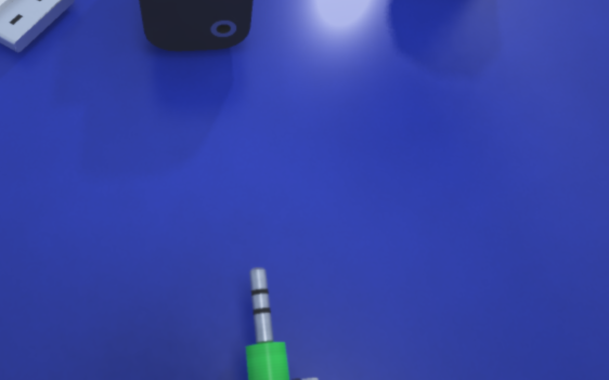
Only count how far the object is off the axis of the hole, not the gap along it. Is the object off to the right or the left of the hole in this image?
The right
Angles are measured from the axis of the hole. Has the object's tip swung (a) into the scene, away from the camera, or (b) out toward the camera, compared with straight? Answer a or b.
b
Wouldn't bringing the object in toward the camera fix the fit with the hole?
No
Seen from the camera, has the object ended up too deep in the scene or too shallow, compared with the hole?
Too shallow
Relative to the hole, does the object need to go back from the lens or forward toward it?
Back from the lens, 1.6 mm.
